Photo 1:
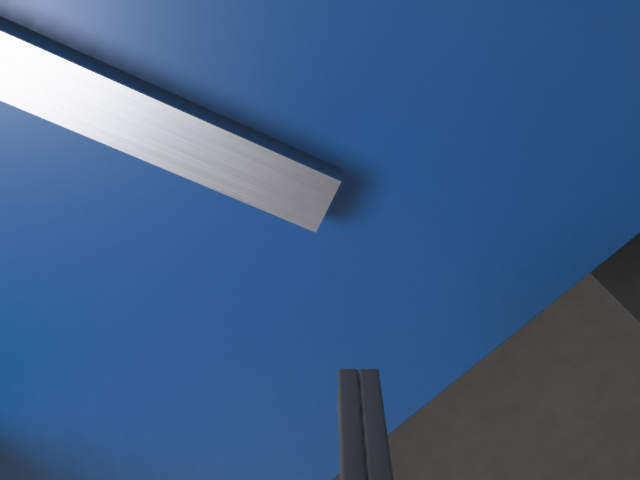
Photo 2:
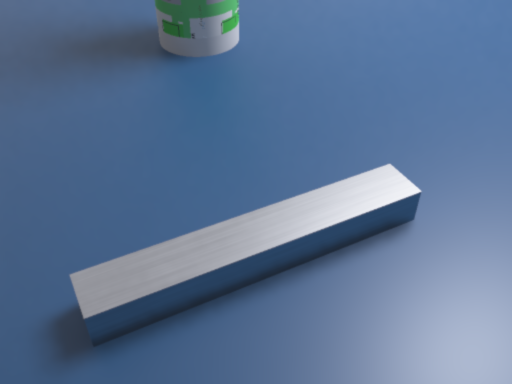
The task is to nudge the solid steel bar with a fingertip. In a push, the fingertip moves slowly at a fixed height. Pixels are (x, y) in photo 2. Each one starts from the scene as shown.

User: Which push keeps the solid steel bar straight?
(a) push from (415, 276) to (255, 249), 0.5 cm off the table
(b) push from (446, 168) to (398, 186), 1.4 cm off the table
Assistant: (b)

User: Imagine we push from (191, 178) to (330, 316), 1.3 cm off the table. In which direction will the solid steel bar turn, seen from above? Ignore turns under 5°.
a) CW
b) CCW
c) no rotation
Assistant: b

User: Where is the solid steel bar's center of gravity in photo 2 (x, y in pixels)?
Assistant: (259, 244)

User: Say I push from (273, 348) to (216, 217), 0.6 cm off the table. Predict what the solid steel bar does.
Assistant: It slides, and turns clockwise by about 35° (seen from above).

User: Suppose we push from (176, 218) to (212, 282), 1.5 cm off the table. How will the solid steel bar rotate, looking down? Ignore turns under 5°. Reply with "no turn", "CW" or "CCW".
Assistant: CCW

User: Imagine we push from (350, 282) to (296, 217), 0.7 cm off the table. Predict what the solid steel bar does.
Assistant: It slides, and turns counterclockwise by about 20° (seen from above).
